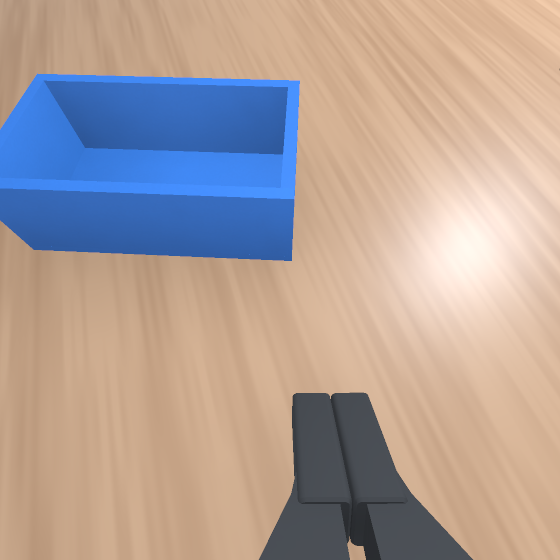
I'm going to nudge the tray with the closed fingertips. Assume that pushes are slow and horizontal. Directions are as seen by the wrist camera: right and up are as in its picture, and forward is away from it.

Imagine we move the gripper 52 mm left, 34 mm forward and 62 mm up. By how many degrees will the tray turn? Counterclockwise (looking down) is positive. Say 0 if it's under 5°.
0

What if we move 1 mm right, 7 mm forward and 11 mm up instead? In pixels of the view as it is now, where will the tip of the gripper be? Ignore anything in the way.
(330, 361)

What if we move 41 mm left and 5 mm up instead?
(169, 391)
